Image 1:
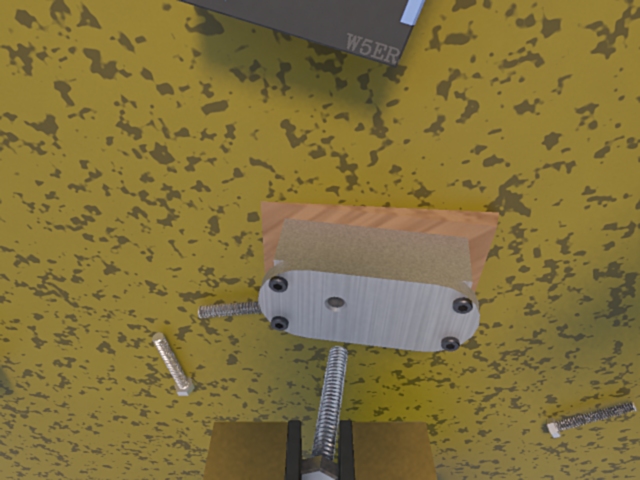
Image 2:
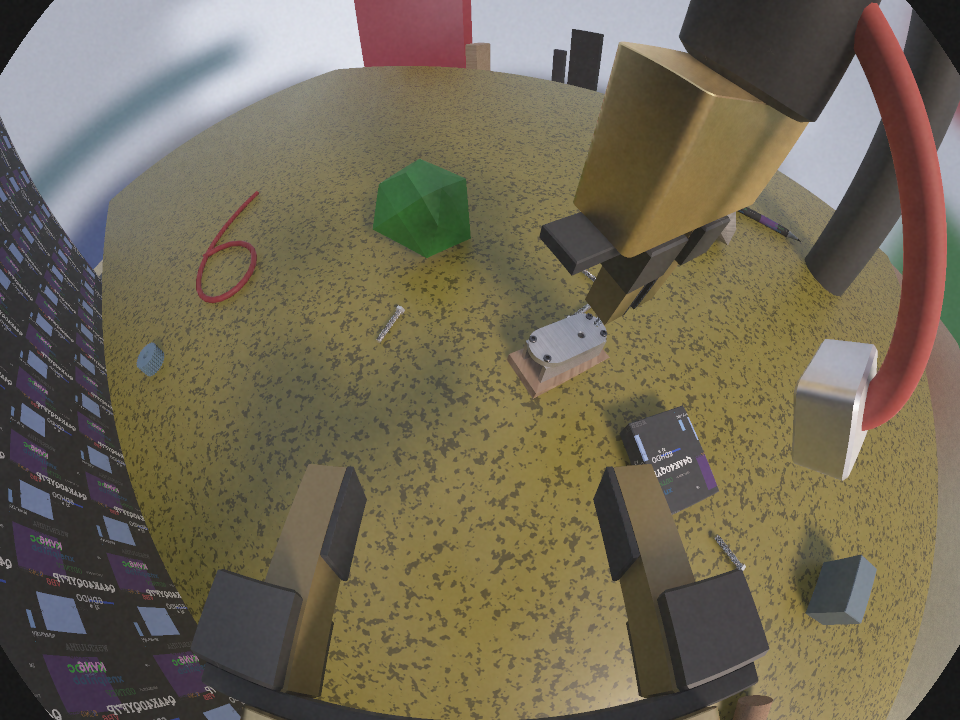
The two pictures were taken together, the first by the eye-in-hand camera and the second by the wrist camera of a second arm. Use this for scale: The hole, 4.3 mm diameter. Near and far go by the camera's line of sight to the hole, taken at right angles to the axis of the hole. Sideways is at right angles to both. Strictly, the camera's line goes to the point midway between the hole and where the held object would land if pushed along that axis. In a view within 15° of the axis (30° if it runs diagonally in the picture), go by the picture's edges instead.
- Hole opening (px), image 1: [335, 304]
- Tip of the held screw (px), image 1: [338, 352]
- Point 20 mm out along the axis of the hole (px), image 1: [326, 372]
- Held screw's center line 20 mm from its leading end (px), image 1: [326, 427]
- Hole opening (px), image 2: [581, 334]
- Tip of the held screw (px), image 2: [596, 324]
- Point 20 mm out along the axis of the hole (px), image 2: [591, 313]
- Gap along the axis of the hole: 1.98 cm
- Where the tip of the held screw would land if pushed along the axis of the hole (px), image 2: [586, 345]
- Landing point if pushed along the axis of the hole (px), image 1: [346, 284]
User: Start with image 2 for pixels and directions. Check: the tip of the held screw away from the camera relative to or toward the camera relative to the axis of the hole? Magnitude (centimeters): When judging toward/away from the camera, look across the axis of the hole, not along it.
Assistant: 0.61 cm toward
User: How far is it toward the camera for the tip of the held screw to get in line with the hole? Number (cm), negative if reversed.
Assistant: -0.61
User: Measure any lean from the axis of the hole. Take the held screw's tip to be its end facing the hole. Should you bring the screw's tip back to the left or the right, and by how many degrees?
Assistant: The right, 11°
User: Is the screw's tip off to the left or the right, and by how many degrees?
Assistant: The left, 11°
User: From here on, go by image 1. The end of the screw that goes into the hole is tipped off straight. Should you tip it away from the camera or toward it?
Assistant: toward
